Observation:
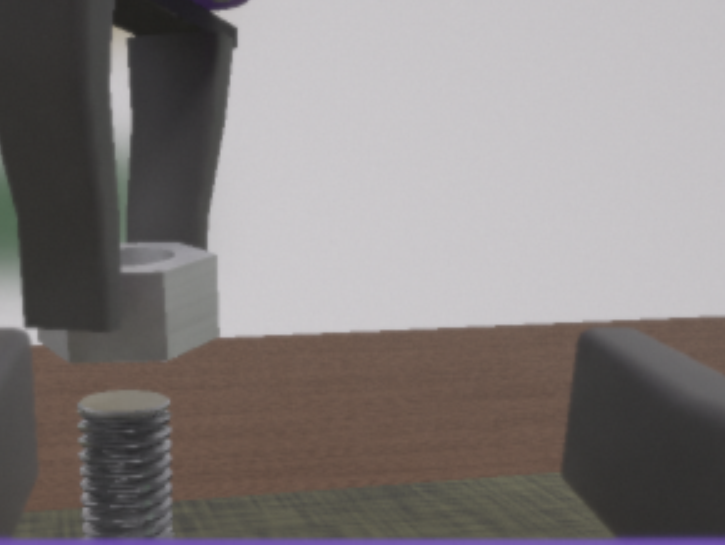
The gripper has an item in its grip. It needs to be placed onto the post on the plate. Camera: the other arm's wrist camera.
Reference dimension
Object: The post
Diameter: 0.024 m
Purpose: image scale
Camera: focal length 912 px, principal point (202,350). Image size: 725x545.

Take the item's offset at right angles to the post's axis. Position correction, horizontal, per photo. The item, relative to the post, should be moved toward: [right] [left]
Left
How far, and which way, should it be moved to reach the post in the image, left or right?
1.5 mm left
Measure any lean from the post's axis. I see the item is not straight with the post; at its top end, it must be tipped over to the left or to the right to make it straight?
It must be tipped to the right.
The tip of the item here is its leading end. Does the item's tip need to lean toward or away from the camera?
It needs to lean toward the camera.
